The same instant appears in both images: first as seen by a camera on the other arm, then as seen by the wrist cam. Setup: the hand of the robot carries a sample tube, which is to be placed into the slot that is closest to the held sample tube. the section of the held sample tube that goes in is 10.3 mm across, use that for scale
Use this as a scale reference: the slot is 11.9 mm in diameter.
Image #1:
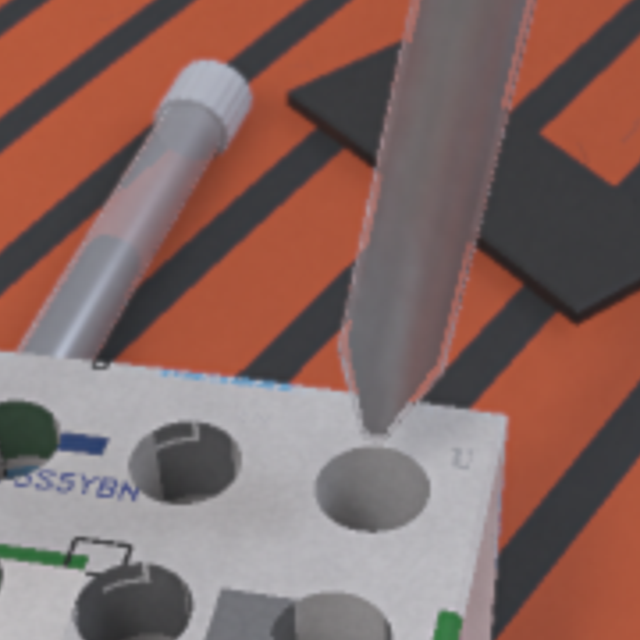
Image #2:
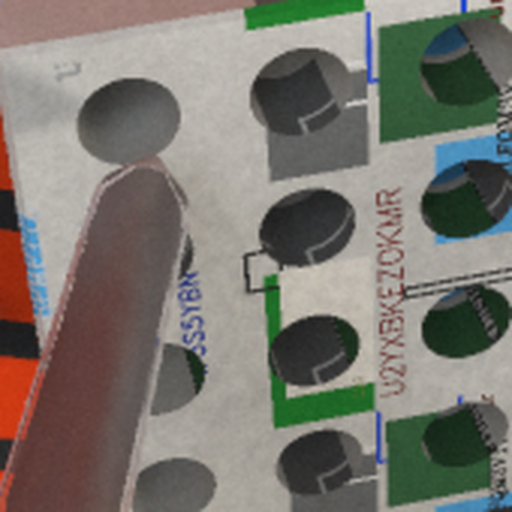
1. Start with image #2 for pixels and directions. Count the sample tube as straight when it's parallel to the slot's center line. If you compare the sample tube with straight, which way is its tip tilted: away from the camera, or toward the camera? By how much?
Away from the camera, 11 degrees

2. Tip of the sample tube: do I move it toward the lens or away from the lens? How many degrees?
Toward the lens, 11°

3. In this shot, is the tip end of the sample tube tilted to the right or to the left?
It's tilted to the right.

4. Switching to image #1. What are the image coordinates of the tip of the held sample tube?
[373, 436]

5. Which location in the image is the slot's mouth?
[372, 488]

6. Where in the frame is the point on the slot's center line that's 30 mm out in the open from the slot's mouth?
[369, 268]

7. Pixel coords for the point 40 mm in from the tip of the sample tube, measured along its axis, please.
[460, 59]

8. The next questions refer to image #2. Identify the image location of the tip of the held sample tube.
[152, 165]

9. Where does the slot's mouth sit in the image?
[128, 122]

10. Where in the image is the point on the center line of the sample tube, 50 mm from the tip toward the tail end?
[71, 475]

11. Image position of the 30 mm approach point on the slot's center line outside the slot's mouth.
[179, 299]

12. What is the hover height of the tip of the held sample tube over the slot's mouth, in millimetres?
9.0 mm

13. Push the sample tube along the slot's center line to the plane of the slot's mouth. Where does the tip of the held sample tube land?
[138, 117]

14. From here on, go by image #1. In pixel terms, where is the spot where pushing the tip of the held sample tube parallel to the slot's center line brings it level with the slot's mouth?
[373, 496]
